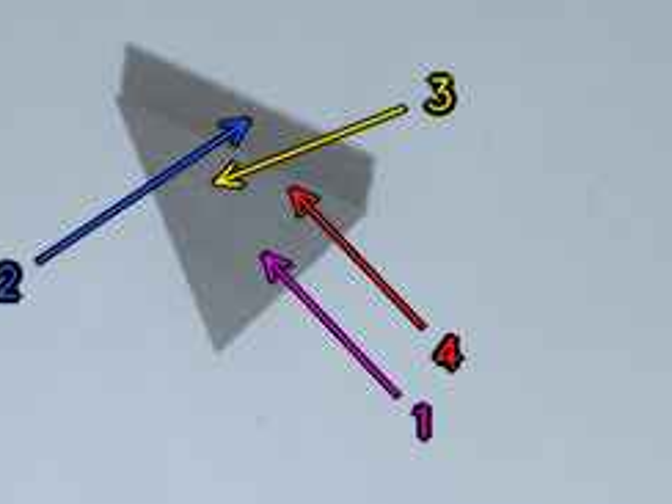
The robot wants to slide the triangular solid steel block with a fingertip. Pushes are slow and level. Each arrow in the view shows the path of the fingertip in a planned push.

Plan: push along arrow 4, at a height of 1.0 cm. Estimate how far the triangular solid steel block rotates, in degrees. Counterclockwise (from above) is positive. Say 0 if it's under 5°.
29
